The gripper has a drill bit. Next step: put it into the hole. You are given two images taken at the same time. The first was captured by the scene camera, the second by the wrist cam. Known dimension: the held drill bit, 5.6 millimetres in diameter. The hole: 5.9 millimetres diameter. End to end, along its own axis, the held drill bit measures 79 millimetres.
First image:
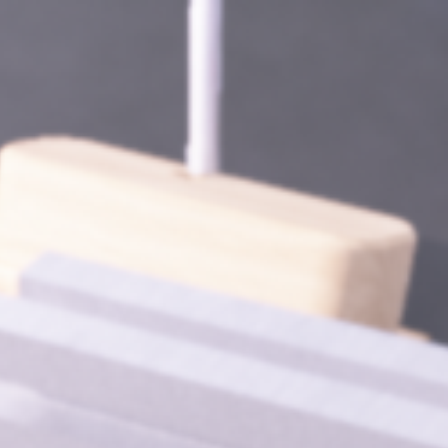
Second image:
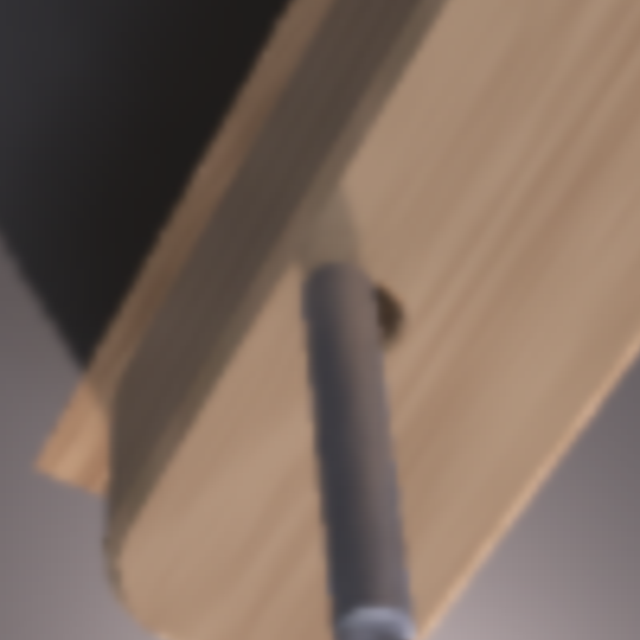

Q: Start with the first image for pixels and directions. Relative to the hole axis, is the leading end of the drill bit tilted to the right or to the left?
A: right
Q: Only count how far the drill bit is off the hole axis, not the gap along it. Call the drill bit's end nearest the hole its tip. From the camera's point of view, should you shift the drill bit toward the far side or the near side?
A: The near side
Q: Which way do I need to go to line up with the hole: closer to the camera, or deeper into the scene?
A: Closer to the camera.
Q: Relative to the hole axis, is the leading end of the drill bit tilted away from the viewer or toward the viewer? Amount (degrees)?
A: 2° away
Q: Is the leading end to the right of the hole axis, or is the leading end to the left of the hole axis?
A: right
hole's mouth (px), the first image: (187,175)
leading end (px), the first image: (204,173)
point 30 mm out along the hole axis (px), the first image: (211,22)
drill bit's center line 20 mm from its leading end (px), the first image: (205,72)
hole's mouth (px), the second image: (363,319)
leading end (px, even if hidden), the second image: (336,286)
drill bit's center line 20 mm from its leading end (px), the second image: (356,475)
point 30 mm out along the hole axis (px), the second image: (381,566)
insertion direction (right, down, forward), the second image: [-0.05, -0.74, 0.67]
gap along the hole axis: 0.4 mm
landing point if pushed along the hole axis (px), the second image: (336,283)
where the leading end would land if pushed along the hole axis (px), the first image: (203,175)
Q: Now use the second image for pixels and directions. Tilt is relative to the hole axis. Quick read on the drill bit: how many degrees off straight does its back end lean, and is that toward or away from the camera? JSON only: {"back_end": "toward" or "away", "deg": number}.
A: {"back_end": "away", "deg": 8}
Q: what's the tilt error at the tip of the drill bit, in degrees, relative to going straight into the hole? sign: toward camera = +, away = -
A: +8°
